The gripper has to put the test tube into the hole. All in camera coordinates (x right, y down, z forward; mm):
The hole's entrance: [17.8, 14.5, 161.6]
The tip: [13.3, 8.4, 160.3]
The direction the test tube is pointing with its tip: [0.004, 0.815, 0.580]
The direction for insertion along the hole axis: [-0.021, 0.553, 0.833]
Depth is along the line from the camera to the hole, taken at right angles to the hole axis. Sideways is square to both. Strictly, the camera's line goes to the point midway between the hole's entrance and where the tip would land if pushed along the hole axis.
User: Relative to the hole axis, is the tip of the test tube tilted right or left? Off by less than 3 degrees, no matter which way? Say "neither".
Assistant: Right

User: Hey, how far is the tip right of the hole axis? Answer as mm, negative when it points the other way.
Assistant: -5.5

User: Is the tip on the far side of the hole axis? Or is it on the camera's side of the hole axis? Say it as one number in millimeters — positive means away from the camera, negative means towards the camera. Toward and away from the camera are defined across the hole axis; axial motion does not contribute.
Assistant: 3.2

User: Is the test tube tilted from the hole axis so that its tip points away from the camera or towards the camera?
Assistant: Towards
